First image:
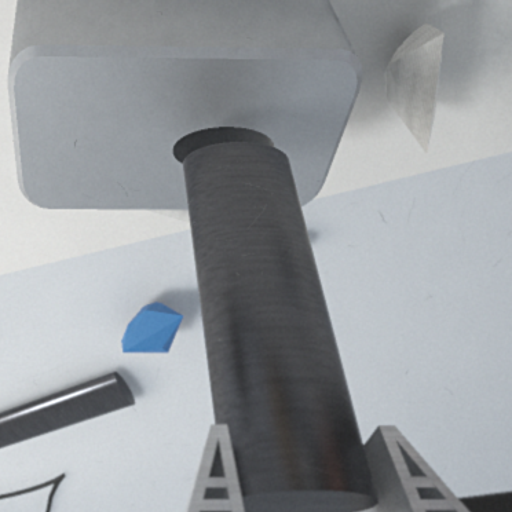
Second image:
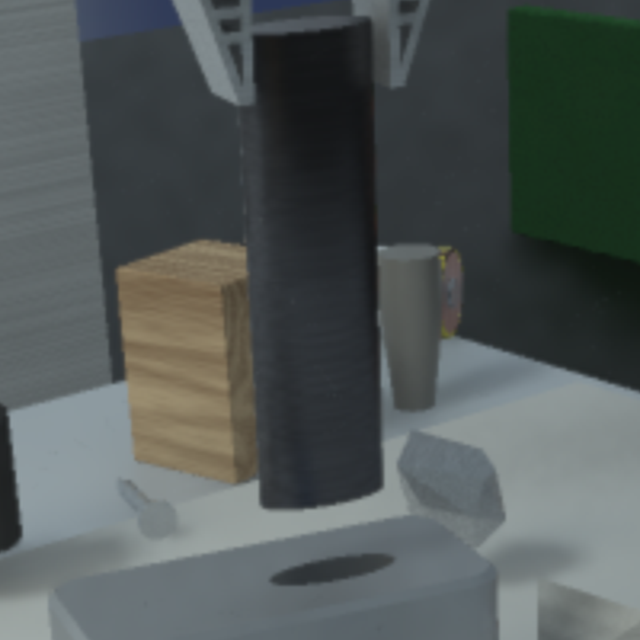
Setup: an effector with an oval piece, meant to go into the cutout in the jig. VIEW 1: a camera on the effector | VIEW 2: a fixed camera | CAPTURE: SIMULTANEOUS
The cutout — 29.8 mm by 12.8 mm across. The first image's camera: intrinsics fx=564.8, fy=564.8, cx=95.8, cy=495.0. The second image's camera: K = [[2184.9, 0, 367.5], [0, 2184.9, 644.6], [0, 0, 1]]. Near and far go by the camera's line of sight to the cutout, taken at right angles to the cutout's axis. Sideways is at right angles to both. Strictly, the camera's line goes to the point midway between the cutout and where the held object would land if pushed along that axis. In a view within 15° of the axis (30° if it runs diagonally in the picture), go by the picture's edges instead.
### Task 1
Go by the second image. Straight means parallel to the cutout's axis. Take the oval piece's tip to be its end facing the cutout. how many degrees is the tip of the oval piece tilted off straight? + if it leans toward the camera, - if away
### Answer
-3°
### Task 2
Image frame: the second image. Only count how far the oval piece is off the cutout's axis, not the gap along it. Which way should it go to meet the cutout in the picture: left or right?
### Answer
Right
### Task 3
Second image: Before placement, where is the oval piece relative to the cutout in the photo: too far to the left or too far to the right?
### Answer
It's too far to the left.
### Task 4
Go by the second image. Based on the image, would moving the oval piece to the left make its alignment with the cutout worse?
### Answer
Yes
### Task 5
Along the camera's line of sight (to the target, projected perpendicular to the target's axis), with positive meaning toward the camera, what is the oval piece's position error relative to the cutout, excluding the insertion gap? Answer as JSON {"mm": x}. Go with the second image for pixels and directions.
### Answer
{"mm": -4.8}
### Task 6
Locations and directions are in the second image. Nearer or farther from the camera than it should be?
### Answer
farther
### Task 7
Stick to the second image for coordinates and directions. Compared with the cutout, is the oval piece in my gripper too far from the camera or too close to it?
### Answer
It's too far from the camera.
